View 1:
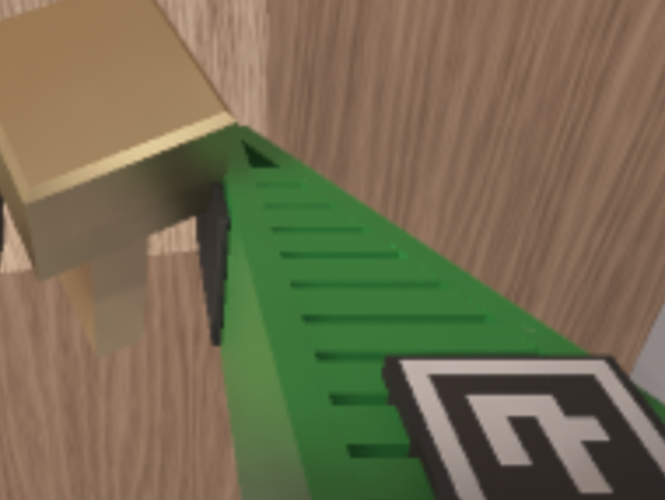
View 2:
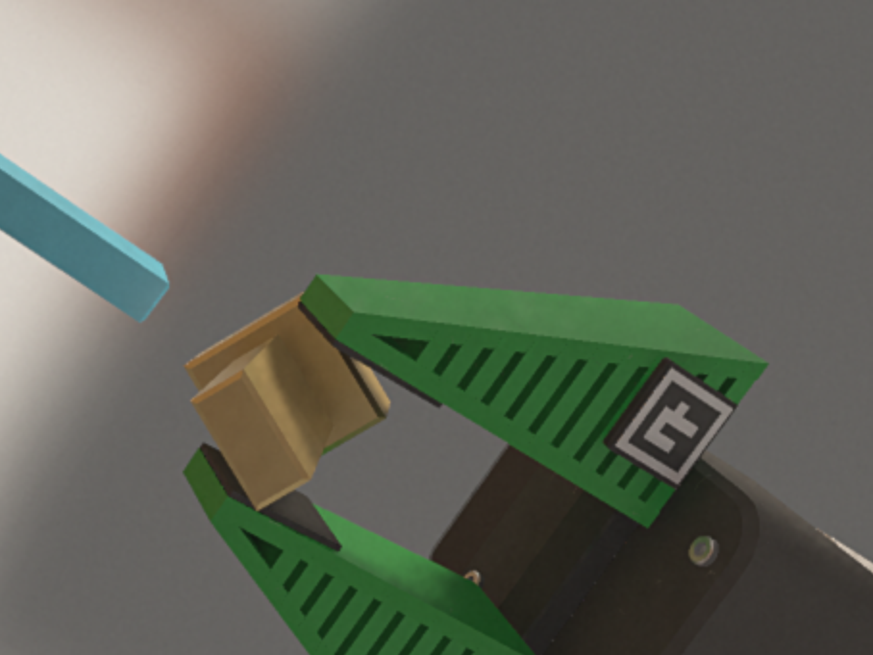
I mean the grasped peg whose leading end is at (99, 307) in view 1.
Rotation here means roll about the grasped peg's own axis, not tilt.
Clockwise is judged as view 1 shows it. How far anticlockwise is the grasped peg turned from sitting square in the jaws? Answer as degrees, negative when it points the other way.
25
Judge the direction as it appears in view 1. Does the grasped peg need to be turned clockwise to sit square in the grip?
Yes
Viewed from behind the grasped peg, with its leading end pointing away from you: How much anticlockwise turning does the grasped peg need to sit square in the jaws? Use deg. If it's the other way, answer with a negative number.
-25
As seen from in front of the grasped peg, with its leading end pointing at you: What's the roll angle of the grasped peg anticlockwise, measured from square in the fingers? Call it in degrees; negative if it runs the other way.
-25
